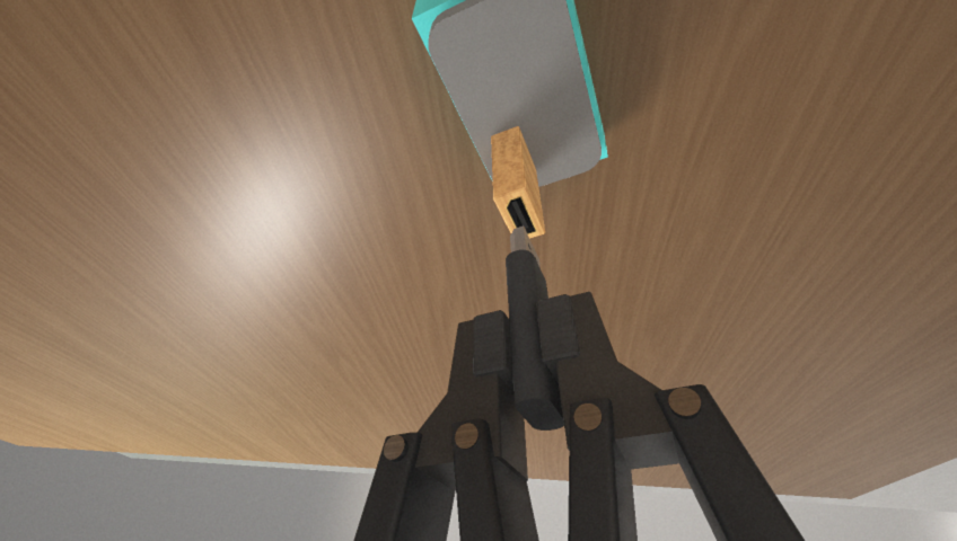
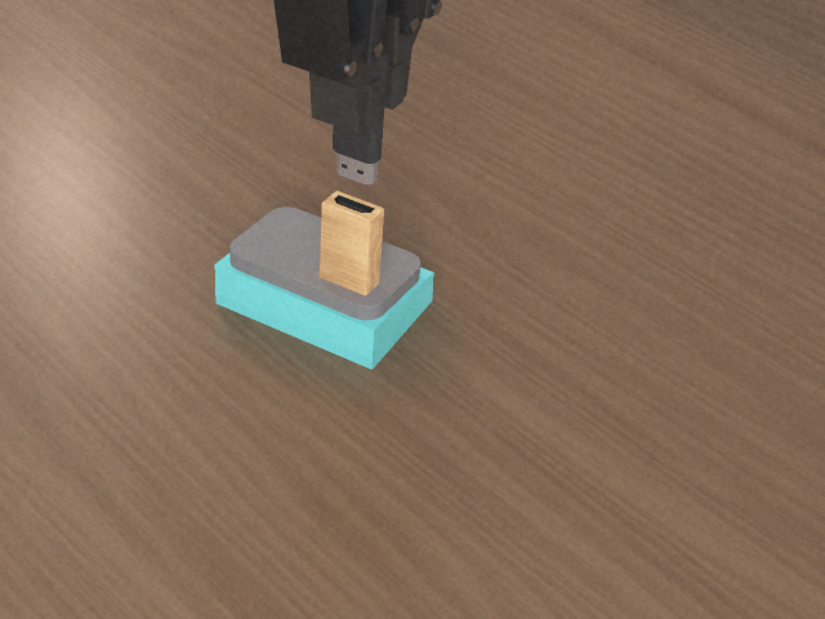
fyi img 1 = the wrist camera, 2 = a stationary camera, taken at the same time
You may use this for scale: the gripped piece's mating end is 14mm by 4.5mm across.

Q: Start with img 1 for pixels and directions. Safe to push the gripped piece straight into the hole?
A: Yes. It's lined up and straight, so guide it straight in.
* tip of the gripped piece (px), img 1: [523, 244]
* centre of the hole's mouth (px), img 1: [520, 217]
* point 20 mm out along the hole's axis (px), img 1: [525, 270]
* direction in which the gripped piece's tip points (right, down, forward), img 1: [-0.01, -0.76, 0.65]
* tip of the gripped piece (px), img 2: [355, 177]
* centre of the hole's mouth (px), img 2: [353, 205]
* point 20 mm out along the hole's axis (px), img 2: [355, 153]
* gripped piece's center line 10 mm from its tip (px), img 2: [356, 151]
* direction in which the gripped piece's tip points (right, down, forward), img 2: [-0.07, 0.80, 0.60]
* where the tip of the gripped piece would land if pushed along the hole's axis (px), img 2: [353, 205]
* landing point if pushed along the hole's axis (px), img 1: [521, 217]
